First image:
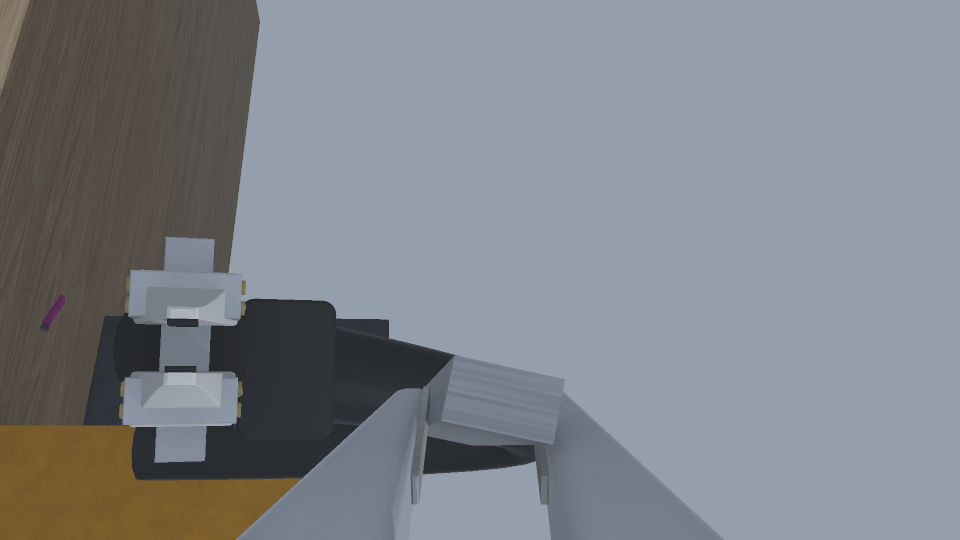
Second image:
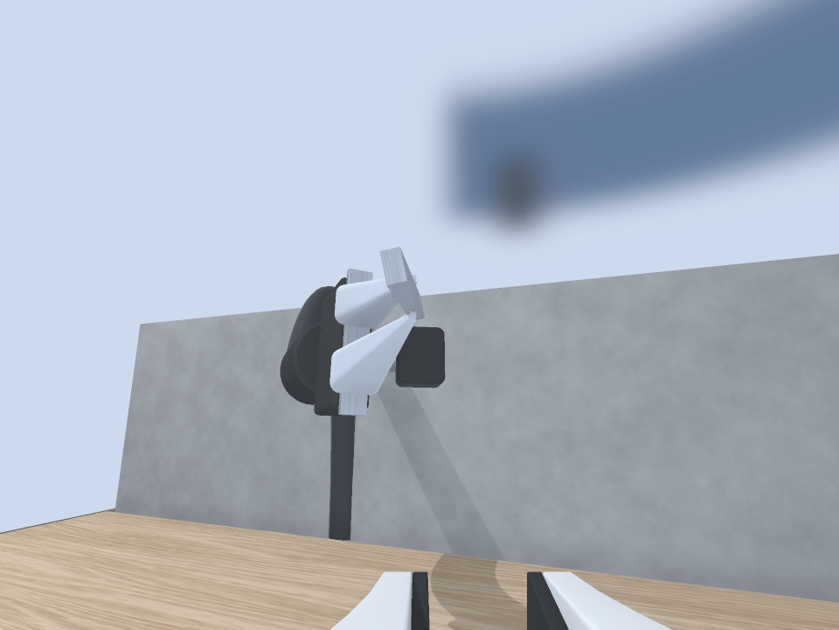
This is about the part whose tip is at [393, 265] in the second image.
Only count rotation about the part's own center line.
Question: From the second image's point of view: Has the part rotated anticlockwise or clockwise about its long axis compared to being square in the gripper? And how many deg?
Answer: Anticlockwise, 12°

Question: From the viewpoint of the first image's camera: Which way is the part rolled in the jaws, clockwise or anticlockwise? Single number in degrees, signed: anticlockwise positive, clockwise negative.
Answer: -12
